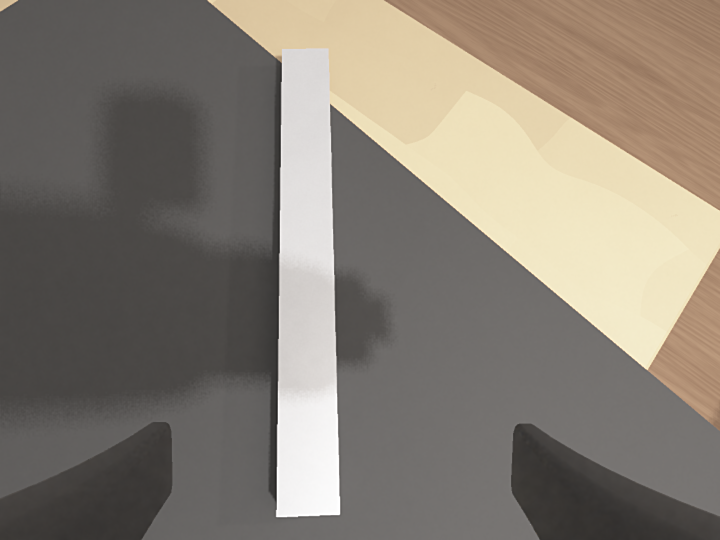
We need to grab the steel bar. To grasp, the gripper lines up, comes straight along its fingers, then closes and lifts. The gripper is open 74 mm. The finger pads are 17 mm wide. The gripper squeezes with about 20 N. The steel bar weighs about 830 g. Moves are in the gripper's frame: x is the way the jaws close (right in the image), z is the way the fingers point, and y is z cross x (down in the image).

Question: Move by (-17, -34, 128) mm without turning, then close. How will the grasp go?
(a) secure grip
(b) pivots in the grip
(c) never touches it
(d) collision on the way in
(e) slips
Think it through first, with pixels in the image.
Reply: Open fingertips: (227, 255) and (391, 257)
Their height above the table: 18 mm
Way in: clear.
The fingers overlap it by 5 mm from their tips.
Width at the pads: 24 mm
Once gripped, the pads press on it about 5° from head-on.
Weight: about 830 g
Center of mass: (307, 254)
The pads can hold that.
Answer: a
